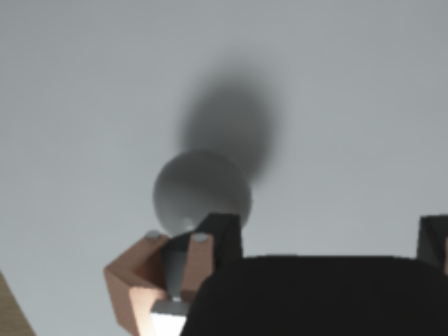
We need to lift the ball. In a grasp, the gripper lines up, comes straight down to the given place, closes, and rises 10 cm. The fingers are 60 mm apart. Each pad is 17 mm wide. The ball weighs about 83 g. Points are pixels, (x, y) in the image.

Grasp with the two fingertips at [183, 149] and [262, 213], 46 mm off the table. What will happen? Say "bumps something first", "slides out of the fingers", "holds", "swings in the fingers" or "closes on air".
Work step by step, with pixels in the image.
Way in: clear.
The fingers overlap it by 13 mm from their tips.
They meet a corner or a slope.
That's too steep for friction to hold.
Answer: slides out of the fingers
